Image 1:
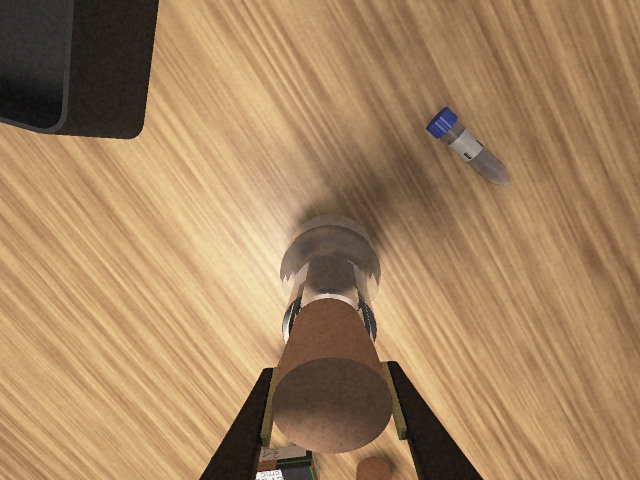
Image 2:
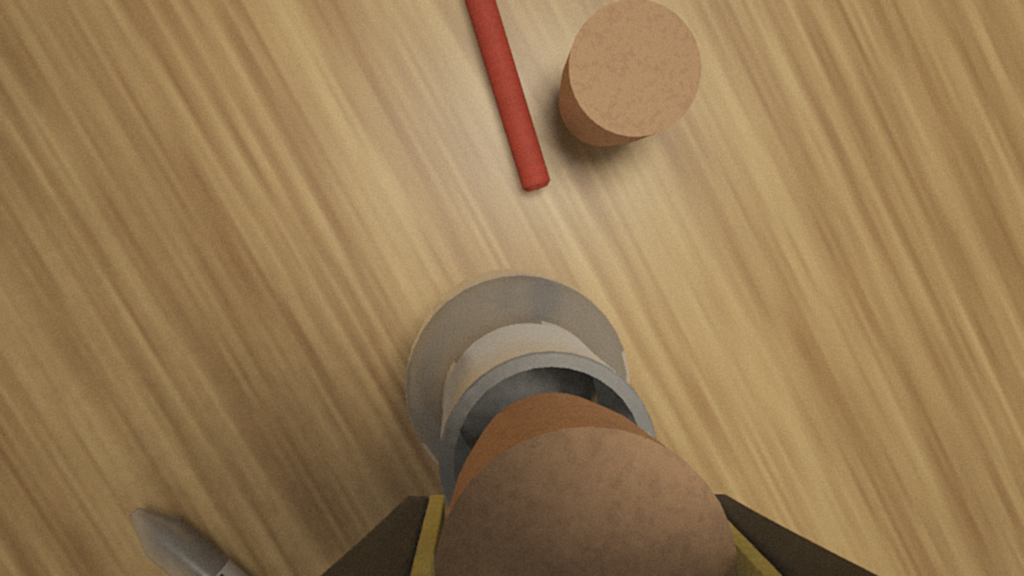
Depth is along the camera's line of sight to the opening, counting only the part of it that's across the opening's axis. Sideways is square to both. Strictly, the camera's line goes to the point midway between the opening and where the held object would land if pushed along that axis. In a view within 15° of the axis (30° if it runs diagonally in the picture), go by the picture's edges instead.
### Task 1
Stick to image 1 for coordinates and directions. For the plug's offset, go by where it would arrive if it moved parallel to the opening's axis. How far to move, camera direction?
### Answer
2 mm away from the camera.

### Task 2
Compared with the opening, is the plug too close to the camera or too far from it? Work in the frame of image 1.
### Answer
Too close

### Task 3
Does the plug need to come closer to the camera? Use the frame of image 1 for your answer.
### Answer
No.

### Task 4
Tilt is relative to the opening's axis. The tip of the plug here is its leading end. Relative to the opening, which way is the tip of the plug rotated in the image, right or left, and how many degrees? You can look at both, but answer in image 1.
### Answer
Left, 2.4 degrees

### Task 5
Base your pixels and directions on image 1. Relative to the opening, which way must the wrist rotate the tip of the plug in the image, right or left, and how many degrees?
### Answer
Right, 2.4 degrees

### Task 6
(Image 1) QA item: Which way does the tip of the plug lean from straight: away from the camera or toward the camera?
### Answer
The tip leans 2.3° toward the camera.
